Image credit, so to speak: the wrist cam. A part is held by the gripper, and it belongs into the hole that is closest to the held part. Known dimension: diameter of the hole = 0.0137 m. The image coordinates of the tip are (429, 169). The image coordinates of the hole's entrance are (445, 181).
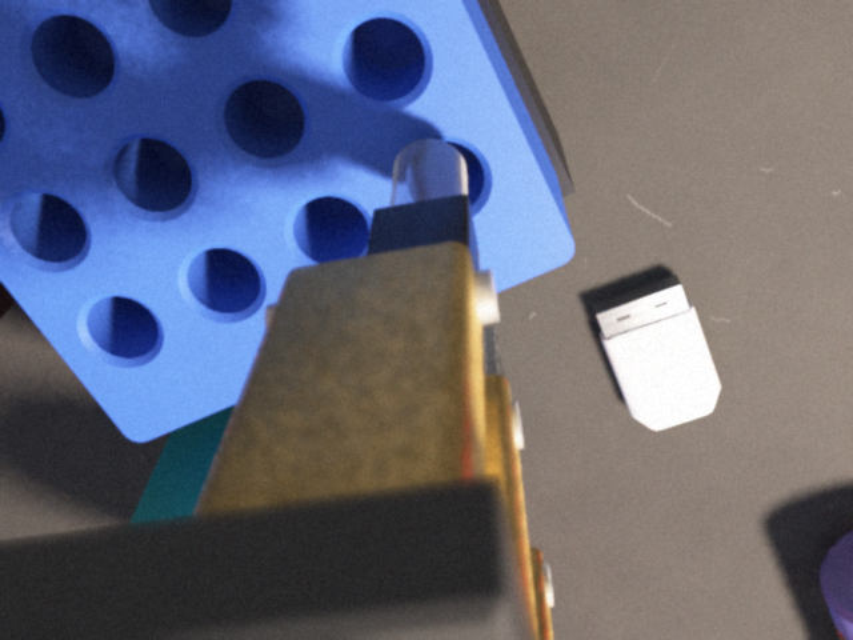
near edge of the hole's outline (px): (447, 143)
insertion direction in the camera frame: [0.02, -0.49, 0.87]
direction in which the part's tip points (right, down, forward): [0.00, -0.60, 0.80]
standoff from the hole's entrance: 3.4 mm
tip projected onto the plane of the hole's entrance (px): (430, 162)
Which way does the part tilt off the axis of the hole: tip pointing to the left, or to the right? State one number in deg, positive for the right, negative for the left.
-1
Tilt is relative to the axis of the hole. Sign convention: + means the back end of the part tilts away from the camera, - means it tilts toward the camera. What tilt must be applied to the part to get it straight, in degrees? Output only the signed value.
-8
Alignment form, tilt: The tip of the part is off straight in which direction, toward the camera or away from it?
The tip is off straight by 8° toward the camera.
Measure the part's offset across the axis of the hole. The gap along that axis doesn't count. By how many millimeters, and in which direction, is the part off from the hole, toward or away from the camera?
3.3 mm toward the camera
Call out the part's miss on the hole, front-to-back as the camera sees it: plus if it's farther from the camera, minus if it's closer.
-3.3 mm
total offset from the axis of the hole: 4.3 mm
